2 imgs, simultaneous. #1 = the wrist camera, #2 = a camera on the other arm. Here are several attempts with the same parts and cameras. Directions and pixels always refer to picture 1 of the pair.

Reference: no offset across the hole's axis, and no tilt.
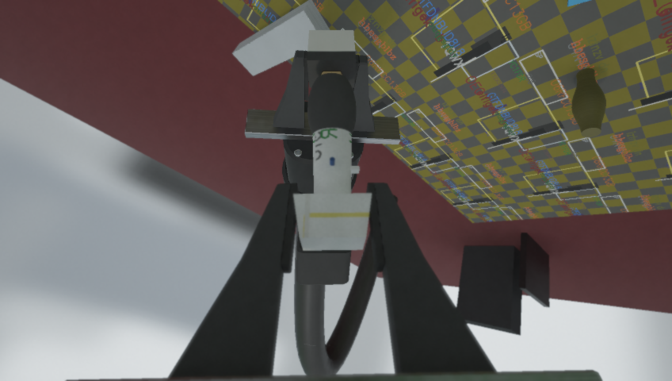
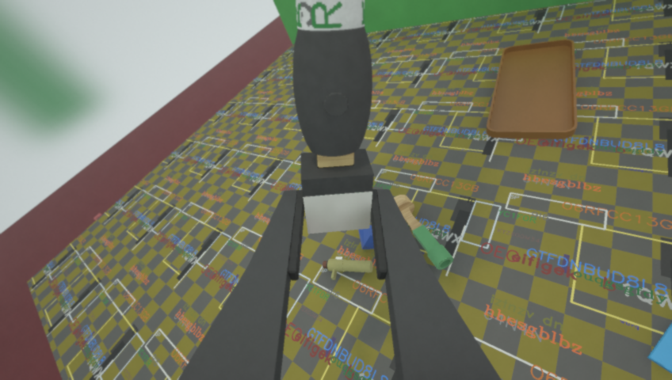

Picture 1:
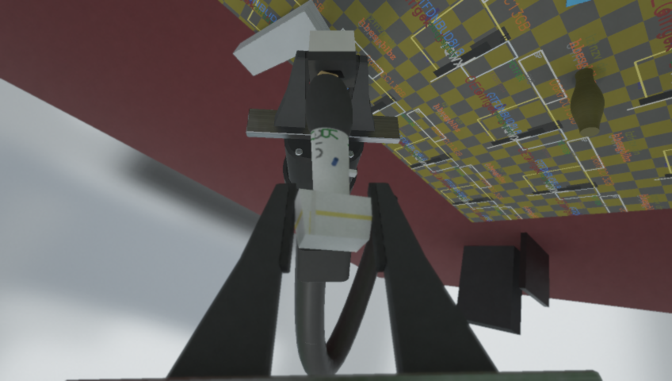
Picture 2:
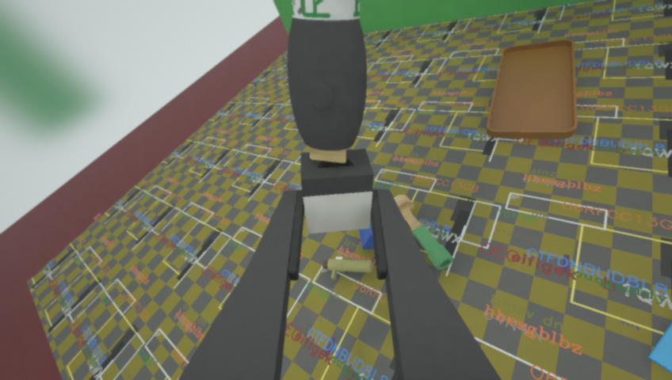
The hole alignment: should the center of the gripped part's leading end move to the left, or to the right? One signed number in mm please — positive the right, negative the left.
1.9

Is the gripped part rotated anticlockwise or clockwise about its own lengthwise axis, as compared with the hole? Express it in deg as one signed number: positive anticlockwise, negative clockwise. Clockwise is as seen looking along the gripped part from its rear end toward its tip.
-16

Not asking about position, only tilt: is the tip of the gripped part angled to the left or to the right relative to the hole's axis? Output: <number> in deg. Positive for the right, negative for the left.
-1

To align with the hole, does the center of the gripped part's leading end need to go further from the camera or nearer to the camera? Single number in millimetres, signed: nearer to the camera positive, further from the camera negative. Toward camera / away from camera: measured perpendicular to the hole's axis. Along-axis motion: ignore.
-0.3

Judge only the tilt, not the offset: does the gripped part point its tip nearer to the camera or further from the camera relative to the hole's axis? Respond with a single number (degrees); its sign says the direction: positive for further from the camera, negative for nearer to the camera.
1

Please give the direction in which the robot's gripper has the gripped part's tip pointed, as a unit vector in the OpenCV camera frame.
[-0.04, -0.85, 0.53]
